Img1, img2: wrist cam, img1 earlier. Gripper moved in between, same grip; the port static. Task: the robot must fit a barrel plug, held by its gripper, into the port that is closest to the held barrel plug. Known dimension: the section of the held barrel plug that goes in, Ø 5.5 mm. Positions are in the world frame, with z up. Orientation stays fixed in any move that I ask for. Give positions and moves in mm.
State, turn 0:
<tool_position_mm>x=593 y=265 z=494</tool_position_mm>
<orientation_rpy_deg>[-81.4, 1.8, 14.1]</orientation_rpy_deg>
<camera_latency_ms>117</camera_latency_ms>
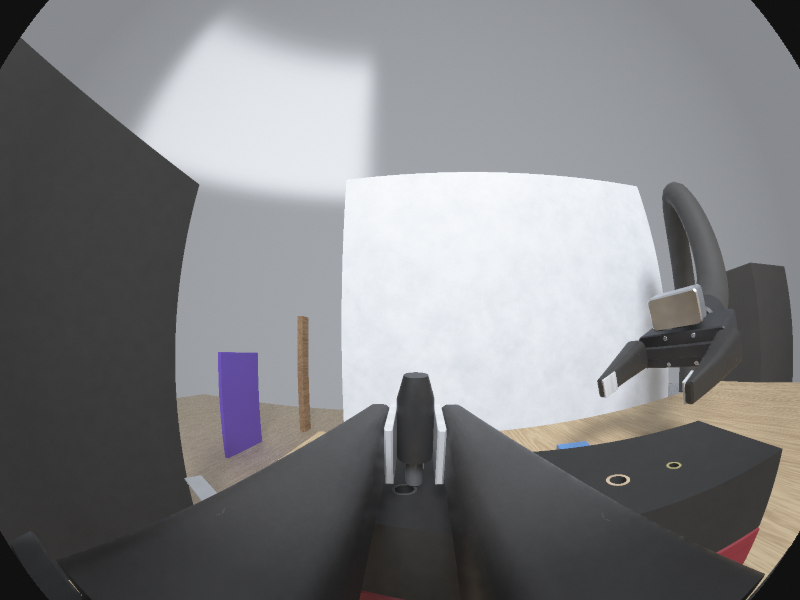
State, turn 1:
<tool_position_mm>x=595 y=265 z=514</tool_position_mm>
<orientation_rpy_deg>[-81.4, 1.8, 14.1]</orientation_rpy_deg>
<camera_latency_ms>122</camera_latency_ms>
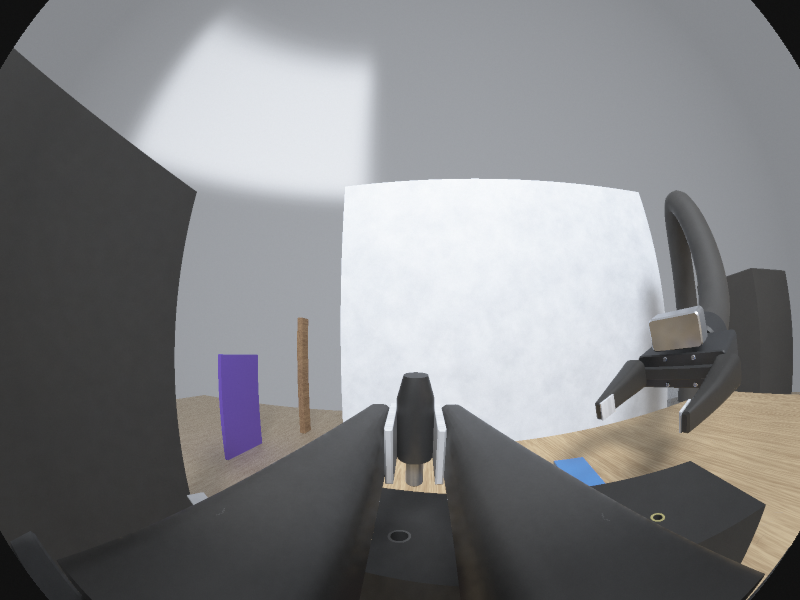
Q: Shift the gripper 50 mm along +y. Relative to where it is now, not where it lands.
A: x=0 y=50 z=0
